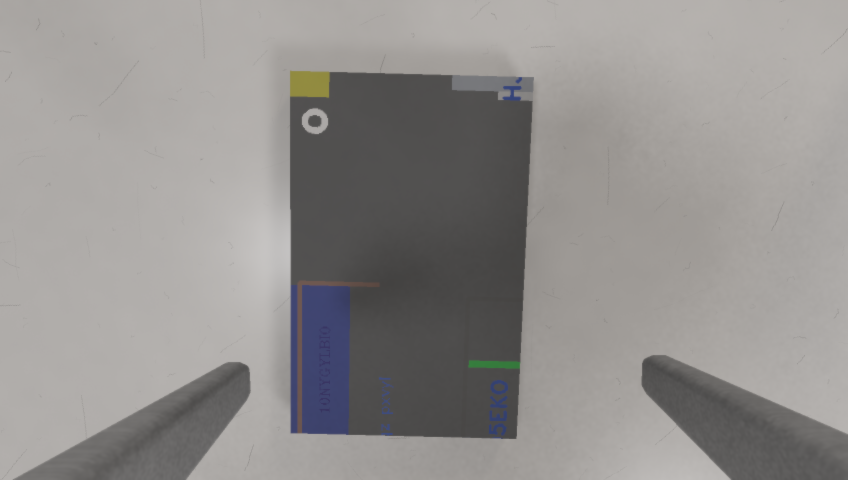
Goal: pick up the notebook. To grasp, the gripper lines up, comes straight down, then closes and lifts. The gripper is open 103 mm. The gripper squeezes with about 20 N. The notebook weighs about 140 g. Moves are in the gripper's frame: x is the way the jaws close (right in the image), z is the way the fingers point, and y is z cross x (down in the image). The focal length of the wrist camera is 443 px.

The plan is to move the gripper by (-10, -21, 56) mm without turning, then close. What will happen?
The fingers miss it, and close on air.
